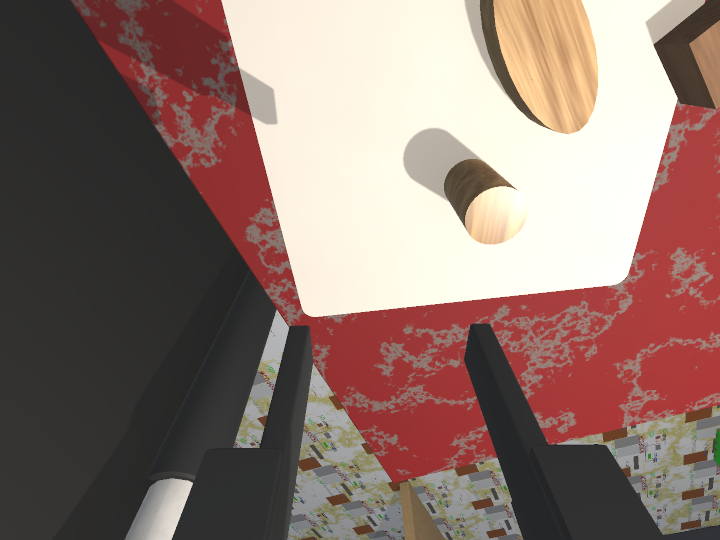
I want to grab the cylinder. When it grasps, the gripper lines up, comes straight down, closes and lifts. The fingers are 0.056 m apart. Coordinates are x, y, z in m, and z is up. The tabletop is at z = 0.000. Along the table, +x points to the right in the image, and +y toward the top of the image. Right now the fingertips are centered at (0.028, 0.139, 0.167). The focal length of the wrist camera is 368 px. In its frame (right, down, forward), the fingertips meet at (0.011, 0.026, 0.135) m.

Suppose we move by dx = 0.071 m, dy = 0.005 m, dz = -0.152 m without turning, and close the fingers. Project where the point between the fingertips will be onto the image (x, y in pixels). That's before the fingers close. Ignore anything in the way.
(473, 190)

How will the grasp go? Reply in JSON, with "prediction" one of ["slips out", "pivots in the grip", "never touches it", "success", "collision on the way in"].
{"prediction": "success"}

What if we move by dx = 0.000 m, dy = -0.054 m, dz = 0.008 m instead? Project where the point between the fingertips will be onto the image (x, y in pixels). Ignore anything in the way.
(385, 452)

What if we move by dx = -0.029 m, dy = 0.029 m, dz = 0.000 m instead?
(302, 274)

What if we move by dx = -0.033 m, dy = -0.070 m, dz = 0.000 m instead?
(311, 456)

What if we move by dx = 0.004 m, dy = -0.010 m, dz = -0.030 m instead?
(392, 311)
